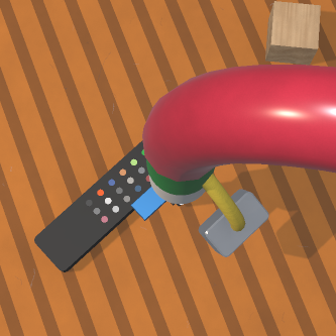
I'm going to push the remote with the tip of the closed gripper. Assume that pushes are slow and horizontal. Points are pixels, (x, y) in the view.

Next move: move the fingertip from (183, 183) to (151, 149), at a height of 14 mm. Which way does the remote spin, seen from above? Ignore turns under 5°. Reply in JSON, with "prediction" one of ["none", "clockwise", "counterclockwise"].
{"prediction": "counterclockwise"}
